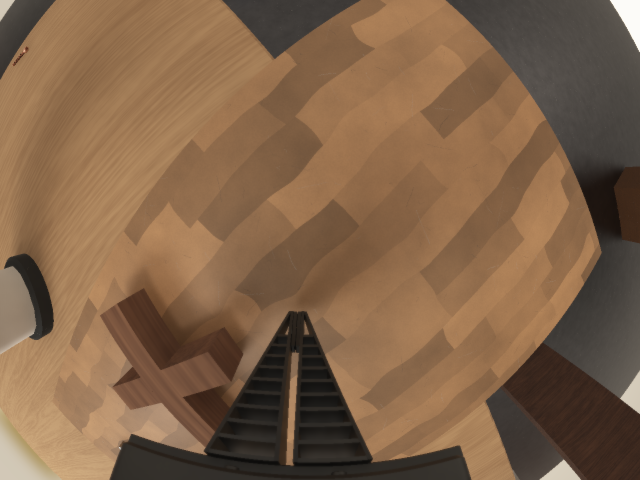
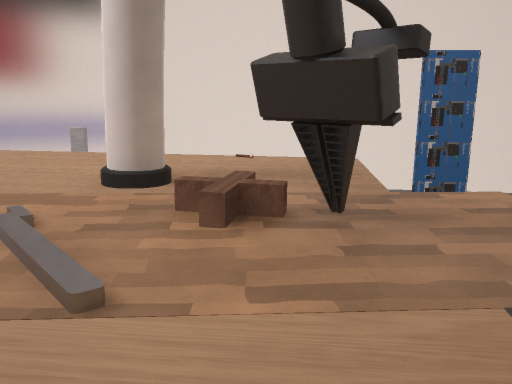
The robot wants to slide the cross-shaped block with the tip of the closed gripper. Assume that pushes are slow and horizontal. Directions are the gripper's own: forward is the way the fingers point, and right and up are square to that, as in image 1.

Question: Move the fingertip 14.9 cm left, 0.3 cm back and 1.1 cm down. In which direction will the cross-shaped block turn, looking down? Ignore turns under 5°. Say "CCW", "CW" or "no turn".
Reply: CCW

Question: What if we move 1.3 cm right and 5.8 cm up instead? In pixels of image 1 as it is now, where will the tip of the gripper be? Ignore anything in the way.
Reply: (321, 221)

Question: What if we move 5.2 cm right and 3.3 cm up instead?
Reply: (394, 266)

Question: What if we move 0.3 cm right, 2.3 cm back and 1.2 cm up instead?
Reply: (301, 328)

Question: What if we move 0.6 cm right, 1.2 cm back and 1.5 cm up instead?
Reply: (308, 310)
